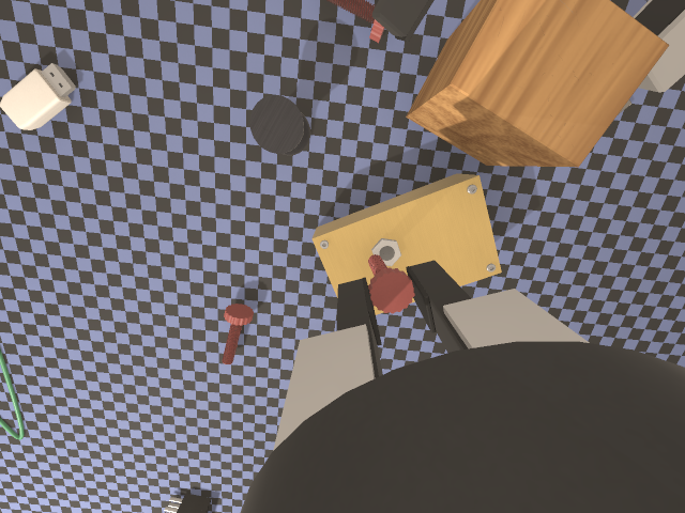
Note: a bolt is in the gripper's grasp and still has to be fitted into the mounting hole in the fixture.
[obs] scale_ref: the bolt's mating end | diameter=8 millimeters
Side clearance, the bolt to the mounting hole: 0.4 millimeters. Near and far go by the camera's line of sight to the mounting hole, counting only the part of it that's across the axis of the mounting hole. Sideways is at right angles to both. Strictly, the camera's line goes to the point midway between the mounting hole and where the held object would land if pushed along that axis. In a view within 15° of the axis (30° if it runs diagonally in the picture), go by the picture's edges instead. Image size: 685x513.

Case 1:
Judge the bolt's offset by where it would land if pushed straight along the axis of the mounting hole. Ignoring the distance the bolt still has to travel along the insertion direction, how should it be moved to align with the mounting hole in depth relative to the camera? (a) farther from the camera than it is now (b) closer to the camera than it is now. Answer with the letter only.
b

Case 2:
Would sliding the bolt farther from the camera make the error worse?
Yes

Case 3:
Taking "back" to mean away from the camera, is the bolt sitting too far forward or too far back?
too far back

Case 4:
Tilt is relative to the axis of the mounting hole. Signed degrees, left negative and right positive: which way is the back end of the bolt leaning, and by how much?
+3°

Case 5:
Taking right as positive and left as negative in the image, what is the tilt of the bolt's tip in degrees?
-3°

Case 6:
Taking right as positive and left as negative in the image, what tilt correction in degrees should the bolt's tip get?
3°

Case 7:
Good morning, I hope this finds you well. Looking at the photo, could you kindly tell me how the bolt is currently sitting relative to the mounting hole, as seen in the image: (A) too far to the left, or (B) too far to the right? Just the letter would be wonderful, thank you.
A

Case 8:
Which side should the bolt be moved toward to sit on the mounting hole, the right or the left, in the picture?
right

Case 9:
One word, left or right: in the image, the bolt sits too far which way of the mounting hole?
left
